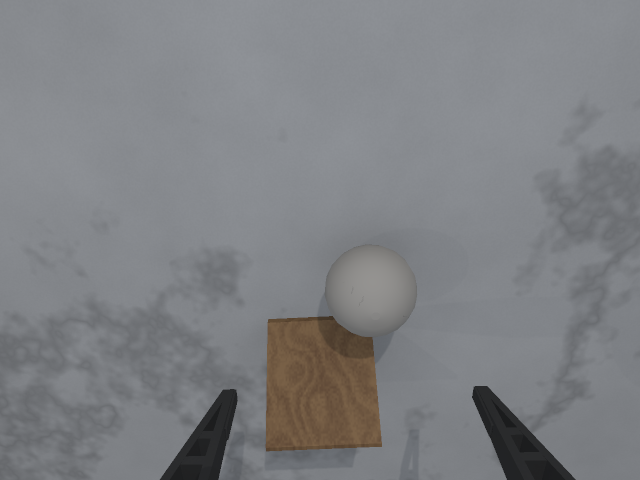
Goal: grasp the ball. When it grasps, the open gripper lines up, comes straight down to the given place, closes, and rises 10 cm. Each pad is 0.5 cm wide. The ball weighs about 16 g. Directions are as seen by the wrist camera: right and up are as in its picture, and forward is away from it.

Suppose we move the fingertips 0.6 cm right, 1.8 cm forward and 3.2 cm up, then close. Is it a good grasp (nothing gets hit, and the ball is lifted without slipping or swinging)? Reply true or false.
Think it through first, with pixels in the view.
Open fingertips: [261, 300] and [472, 297]
Their height above the table: 2.0 cm
Way in: clear.
The fingers overlap it by 1.7 cm from their tips.
Width at the pads: 3.5 cm
Once gripped, the pads press on it about 10° from head-on.
Weight: about 16 g
Center of mass: [370, 290], 0.3 cm horizontally from the middle of where it's gripped
The pads can hold that.
Answer: true

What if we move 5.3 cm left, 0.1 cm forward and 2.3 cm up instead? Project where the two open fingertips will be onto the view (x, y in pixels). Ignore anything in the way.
[93, 330] and [325, 327]

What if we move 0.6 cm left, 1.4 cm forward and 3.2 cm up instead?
[229, 301] and [445, 297]
